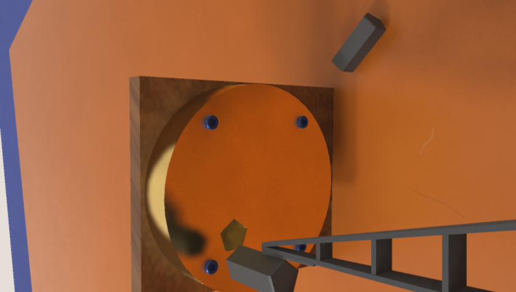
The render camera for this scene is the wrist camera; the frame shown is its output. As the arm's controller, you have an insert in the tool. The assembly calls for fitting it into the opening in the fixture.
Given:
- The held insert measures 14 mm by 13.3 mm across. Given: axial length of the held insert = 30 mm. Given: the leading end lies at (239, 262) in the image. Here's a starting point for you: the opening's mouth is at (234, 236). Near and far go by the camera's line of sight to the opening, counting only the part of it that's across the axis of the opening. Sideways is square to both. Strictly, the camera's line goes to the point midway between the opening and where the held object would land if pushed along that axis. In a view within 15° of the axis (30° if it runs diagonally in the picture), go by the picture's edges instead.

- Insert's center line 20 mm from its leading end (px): (268, 273)
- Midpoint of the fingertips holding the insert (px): (265, 270)
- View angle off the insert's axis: 35°
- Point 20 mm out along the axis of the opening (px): (262, 245)
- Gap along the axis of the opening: 16.6 mm
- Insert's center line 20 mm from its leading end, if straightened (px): (271, 275)
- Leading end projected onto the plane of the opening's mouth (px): (217, 253)
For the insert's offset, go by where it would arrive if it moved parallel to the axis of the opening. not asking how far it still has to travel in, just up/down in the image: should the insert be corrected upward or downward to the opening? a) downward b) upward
b
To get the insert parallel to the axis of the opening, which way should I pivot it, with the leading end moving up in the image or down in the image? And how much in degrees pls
1° up
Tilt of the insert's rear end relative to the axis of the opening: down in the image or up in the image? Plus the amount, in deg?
1° up
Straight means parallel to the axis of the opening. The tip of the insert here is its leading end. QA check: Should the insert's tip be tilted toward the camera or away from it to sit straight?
The tip should be tilted 5° toward the camera.
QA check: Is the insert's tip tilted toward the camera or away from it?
The tip is tilted 5° away from the camera.
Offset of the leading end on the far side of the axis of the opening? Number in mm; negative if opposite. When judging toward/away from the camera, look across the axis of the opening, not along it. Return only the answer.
-5.5
